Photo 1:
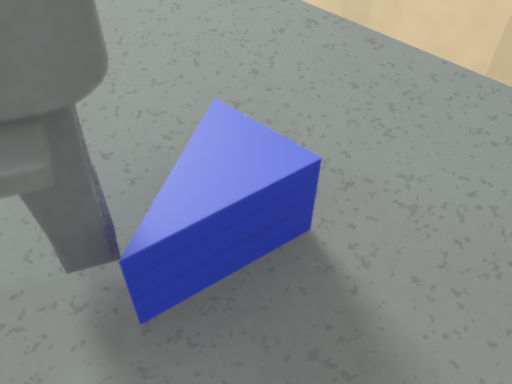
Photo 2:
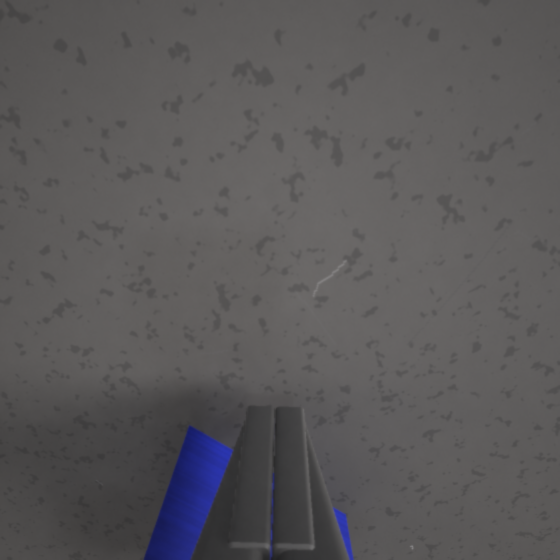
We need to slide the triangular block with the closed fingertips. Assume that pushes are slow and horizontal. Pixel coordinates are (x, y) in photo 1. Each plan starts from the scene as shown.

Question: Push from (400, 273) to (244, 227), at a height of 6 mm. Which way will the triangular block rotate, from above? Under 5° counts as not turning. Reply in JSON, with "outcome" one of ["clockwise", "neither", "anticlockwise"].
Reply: {"outcome": "anticlockwise"}

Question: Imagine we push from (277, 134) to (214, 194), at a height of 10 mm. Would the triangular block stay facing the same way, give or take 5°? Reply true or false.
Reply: false

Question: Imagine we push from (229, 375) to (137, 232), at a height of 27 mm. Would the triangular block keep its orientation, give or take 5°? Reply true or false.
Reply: false

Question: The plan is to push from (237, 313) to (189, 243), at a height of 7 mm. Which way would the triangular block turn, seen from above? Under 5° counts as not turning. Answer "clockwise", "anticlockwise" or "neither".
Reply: clockwise
